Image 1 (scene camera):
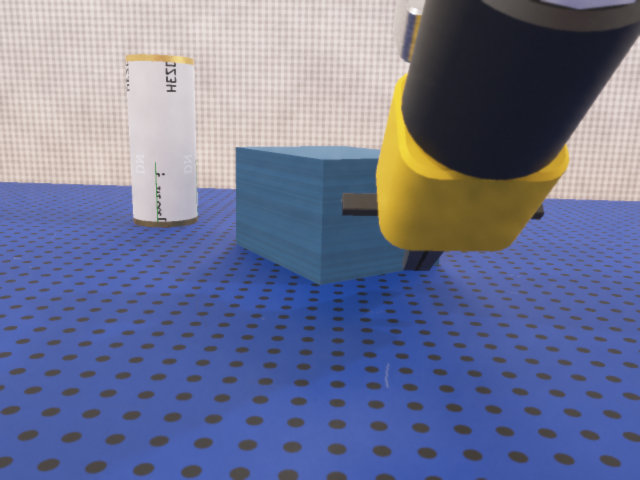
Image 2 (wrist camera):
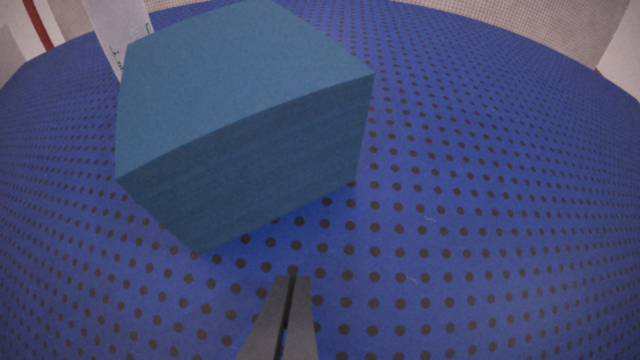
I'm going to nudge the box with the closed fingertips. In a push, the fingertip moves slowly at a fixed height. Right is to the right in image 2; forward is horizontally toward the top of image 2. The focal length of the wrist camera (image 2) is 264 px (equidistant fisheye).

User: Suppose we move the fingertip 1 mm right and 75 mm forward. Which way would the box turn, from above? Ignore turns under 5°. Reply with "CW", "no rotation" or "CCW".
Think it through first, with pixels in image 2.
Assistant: The push goes from [293, 279] to [302, 139].
In image 2, it goes mostly up.
The center of mass is at [228, 103]. Projected to the push's height, it's at [236, 129].
The push's line passes right of the center of mass.
Pushing up, right of the center of mass, turns it counterclockwise.
Answer: CCW

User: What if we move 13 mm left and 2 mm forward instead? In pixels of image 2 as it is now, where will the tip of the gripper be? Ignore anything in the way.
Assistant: [263, 273]

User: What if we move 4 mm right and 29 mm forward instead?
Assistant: [305, 215]
